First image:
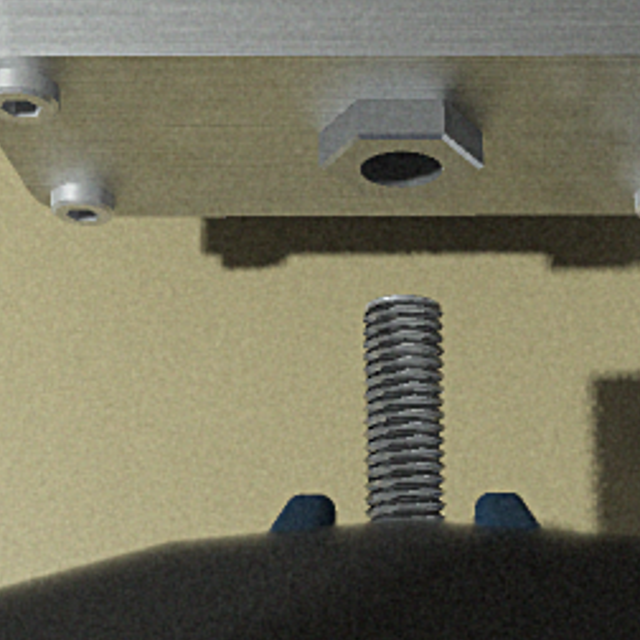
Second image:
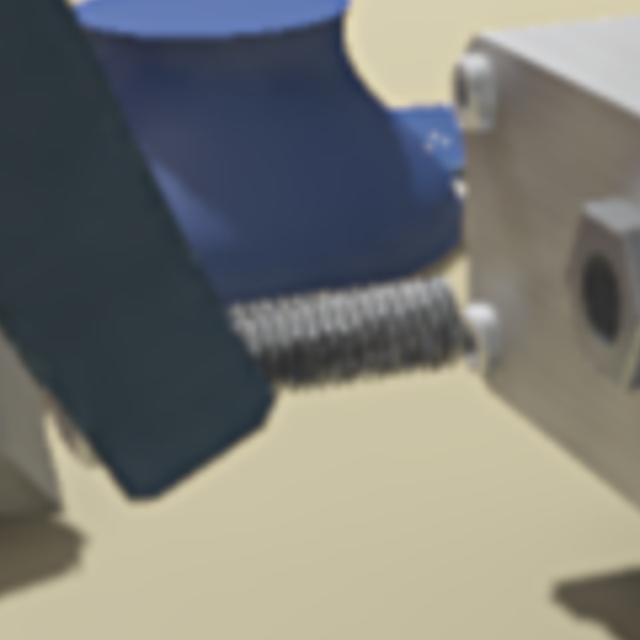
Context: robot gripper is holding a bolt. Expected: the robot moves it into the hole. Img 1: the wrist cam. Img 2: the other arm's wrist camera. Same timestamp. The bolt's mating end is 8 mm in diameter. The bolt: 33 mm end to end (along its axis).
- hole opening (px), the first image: (401, 169)
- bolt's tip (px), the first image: (403, 307)
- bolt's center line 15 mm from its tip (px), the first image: (404, 456)
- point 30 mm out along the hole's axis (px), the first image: (404, 465)
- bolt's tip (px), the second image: (448, 322)
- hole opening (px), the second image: (601, 298)
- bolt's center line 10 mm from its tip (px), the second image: (336, 339)
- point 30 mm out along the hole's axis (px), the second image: (268, 350)
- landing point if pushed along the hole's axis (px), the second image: (601, 298)
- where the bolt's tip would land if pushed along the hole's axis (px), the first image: (401, 169)

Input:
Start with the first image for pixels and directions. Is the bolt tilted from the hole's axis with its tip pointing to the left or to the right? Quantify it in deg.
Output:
0°
